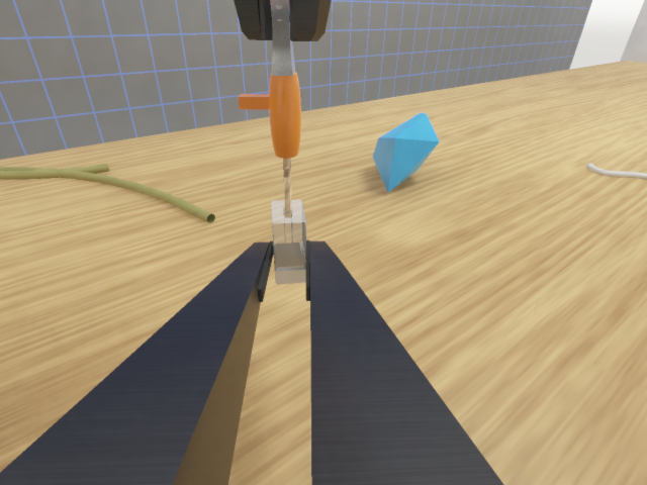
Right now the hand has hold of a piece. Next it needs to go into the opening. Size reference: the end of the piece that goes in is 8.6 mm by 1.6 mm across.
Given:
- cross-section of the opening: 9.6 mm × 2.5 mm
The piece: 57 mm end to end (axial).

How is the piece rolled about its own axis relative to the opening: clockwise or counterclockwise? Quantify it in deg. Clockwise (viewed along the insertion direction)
Clockwise, 7°
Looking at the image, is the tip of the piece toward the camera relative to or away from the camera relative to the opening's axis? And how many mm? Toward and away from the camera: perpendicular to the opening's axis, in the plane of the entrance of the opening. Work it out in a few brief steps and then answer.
Tip at (288, 205), opening at (287, 210)
Gap along the axis ≈ 6.8 mm
Pushed straight in, it lands at (289, 225)
Its miss has a component of 14.5 px toward the camera
Scale that way ≈ 1.4 px/mm
Offset = 14.5 / 1.4 = 10.4 mm
So: Toward, 10.4 mm
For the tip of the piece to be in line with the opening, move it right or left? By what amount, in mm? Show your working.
Tip at (288, 205), opening at (287, 210)
Gap along the axis ≈ 6.8 mm
Pushed straight in, it lands at (289, 225)
Its miss has a component of 1.0 px right
Scale that way ≈ 3.16 px/mm
Offset = 1.0 / 3.16 = 0.3 mm
So: Left, 0.3 mm
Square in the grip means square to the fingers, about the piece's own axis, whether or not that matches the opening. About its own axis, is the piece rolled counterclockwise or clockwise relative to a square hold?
Counterclockwise
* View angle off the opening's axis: 65°
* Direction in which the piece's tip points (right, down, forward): [-0.02, 0.87, 0.50]
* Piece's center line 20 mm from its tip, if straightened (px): (286, 137)
